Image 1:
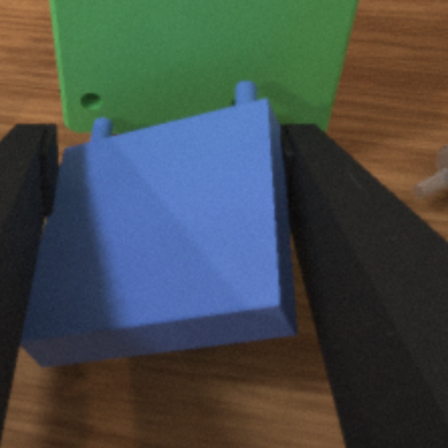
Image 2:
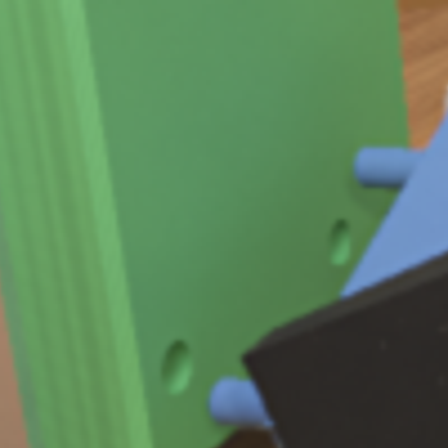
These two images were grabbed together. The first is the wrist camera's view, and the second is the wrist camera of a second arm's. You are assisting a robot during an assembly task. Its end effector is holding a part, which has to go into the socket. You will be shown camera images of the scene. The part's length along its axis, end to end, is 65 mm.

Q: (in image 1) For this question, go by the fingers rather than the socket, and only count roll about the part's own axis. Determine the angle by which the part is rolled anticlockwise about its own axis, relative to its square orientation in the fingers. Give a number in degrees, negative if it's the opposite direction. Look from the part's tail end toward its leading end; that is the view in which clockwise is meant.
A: 24
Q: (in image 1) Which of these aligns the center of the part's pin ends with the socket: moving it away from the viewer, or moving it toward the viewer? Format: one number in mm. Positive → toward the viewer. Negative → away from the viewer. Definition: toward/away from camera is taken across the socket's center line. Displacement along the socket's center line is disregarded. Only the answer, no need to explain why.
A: -2.7
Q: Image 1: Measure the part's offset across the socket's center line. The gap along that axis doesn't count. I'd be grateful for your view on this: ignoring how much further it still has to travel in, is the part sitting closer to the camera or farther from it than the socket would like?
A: closer
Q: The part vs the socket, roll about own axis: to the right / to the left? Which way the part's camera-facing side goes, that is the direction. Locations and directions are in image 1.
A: Left
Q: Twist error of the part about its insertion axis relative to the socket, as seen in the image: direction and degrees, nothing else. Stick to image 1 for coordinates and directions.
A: counterclockwise 24°
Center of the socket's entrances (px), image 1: [166, 103]
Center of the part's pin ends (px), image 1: [172, 105]
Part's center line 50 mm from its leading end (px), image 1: [156, 269]
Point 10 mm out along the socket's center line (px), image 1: [165, 129]
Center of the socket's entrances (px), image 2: [264, 300]
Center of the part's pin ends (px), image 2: [295, 277]
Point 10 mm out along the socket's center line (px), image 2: [336, 306]
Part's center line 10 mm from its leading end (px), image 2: [364, 283]
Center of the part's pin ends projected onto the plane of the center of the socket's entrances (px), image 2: [268, 275]
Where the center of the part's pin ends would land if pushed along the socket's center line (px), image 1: [172, 96]
